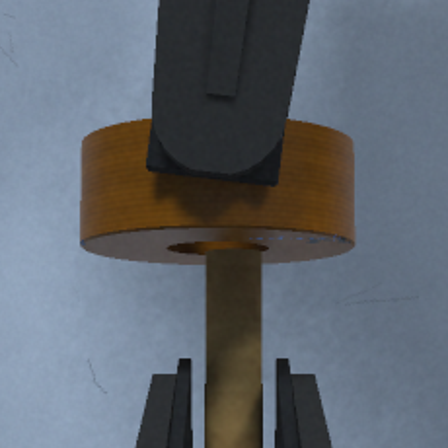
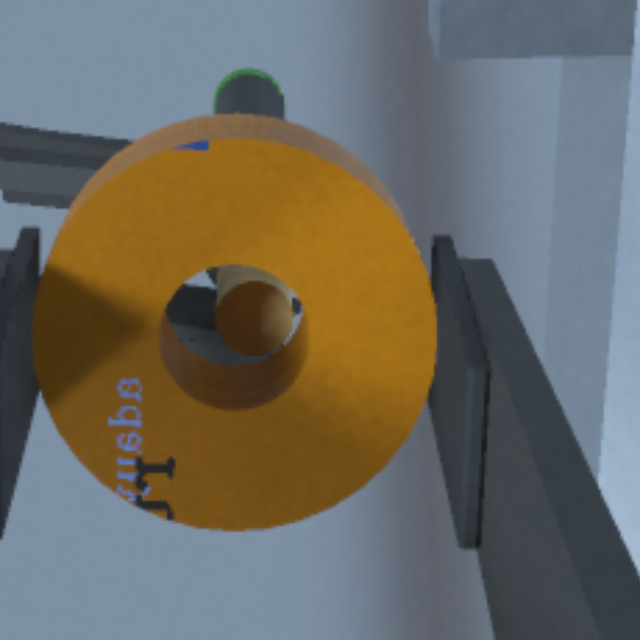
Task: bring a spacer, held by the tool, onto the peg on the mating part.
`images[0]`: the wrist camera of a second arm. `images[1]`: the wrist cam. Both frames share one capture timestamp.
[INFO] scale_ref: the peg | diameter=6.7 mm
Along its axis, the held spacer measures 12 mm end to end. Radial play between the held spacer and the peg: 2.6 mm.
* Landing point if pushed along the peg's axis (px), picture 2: [234, 297]
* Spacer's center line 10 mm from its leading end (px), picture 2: [234, 330]
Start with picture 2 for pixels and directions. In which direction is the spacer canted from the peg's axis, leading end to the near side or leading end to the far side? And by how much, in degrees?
0 degrees
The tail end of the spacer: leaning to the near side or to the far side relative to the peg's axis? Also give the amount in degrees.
0 degrees
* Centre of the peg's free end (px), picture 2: [254, 318]
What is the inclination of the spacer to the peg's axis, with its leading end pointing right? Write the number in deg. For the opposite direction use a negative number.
0
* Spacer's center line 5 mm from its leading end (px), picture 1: [217, 206]
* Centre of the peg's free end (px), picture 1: [233, 252]
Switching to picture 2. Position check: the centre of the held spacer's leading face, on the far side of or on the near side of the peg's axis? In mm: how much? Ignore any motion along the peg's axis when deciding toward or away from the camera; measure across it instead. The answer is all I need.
Near side, 2 mm
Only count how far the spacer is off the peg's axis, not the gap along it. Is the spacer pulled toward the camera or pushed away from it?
pulled
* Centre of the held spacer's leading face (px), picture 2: [234, 297]
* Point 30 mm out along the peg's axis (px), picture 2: [257, 435]
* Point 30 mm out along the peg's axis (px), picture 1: [233, 7]
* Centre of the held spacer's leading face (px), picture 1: [217, 248]
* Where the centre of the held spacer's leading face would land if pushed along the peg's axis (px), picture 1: [217, 250]
